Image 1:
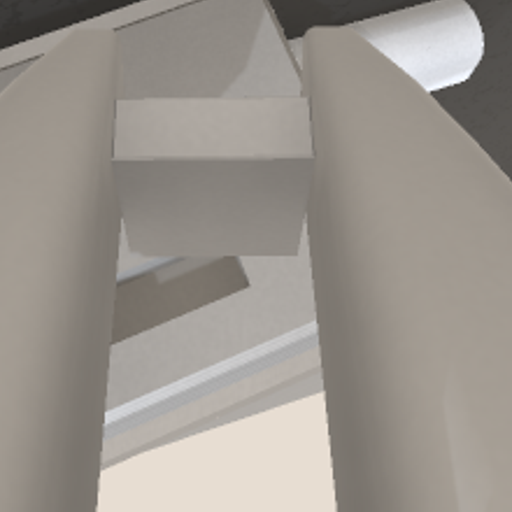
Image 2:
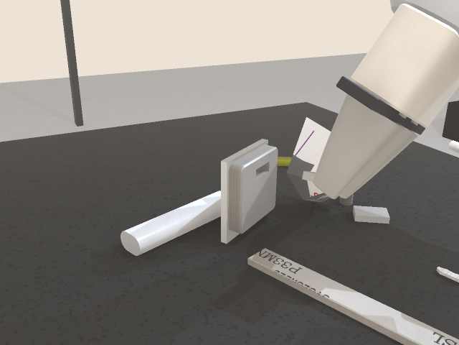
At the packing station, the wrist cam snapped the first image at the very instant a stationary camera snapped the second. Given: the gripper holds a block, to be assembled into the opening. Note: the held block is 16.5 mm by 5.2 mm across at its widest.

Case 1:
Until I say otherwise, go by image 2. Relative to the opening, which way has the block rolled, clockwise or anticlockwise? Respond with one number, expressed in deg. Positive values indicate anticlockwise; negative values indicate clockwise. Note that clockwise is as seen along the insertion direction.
-20
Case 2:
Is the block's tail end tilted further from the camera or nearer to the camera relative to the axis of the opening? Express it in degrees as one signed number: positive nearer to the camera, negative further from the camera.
1
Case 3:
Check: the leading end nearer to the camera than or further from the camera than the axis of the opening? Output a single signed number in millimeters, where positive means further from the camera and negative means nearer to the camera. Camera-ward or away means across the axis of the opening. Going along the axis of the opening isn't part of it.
-6.6
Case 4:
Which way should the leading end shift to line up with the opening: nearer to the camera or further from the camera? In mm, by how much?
6.6 mm further
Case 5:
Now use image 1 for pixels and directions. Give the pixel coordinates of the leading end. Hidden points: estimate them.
(213, 229)
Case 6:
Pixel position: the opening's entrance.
(171, 284)
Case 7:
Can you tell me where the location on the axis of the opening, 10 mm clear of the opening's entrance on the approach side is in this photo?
(167, 261)
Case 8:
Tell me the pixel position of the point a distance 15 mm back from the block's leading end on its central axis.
(213, 173)
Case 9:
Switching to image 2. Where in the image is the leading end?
(307, 175)
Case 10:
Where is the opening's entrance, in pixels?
(262, 170)
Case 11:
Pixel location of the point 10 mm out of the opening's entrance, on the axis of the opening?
(275, 173)
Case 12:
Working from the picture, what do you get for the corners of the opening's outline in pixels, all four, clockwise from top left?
(256, 169), (269, 161), (268, 171), (255, 180)
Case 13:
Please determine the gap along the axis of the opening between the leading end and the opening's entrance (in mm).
35.1
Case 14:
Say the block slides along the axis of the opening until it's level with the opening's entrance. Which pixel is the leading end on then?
(259, 164)
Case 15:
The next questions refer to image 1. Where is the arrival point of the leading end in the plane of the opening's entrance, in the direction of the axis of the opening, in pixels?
(221, 320)
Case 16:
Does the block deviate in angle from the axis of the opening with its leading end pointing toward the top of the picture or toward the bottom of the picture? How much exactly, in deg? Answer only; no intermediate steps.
0 deg
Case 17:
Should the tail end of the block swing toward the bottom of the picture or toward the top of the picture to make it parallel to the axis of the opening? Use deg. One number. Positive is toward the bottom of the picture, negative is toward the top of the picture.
0
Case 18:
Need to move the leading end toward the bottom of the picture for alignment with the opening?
No
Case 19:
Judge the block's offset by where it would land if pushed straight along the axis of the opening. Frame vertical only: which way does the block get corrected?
Toward the top
